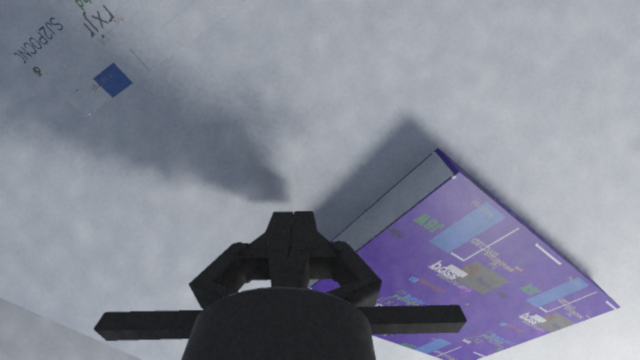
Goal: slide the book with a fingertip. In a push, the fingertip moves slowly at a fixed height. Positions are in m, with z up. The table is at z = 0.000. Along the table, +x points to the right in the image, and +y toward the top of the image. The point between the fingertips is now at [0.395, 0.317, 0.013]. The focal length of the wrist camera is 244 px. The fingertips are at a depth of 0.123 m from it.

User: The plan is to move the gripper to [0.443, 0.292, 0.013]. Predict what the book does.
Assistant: It slides along with almost no turn.

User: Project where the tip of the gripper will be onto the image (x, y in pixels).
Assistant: [382, 251]
